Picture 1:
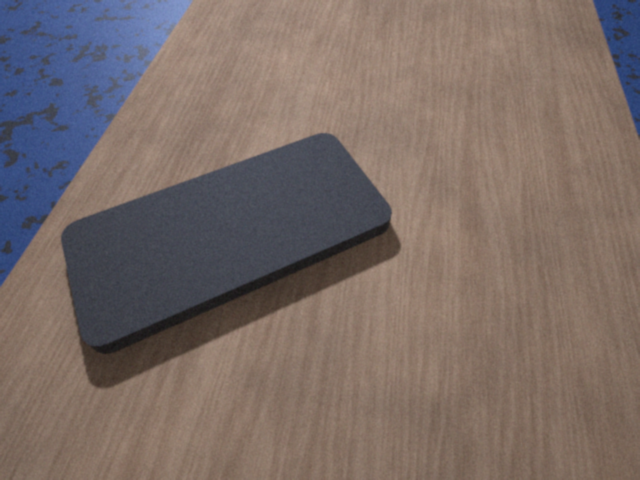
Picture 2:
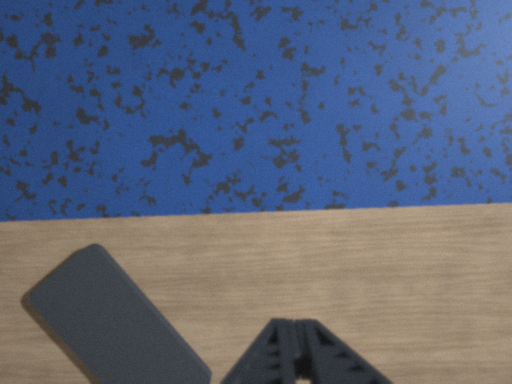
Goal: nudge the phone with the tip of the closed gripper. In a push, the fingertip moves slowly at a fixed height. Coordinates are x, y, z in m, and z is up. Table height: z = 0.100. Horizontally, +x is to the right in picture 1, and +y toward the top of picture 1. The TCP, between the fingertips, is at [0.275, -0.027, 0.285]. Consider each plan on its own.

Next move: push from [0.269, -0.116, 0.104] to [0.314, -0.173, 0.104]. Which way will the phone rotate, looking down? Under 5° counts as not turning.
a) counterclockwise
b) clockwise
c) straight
a

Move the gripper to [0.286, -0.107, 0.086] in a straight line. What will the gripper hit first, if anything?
The table

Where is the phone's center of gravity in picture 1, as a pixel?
[230, 227]

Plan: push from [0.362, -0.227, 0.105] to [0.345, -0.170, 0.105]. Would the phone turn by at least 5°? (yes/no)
no

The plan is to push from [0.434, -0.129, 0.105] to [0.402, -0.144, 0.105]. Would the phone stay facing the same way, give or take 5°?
Yes

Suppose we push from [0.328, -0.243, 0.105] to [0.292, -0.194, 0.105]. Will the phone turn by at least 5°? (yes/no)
yes
